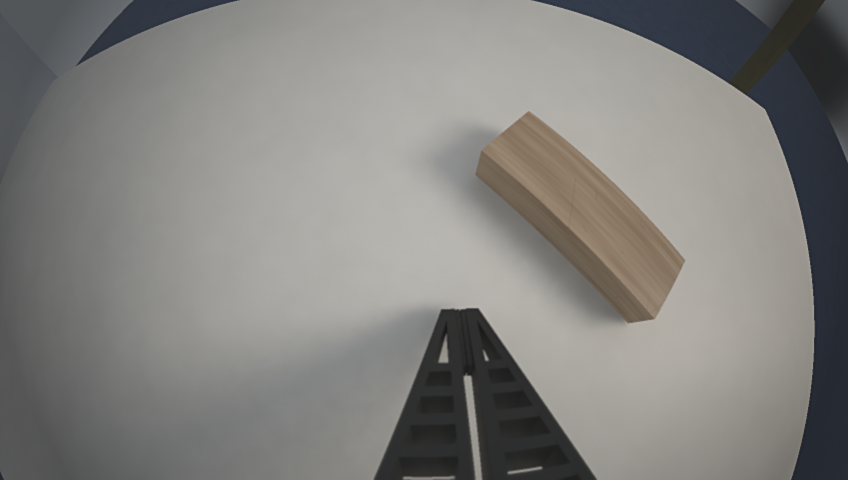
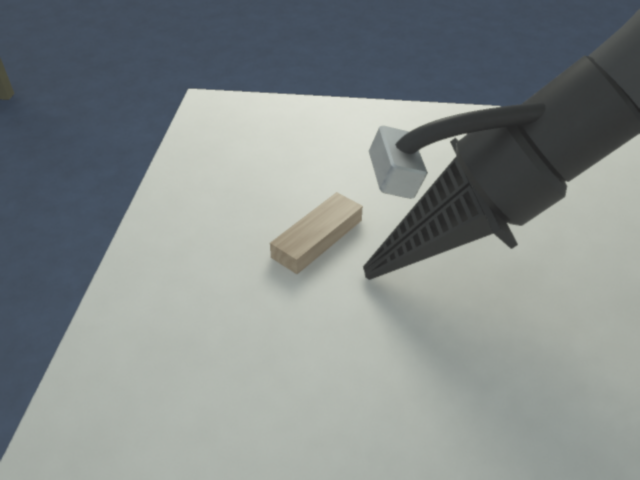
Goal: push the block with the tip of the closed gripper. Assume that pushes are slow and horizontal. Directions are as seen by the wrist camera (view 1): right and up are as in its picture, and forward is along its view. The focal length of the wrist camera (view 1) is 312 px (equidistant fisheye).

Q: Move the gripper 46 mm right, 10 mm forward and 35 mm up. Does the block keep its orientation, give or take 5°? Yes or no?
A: No
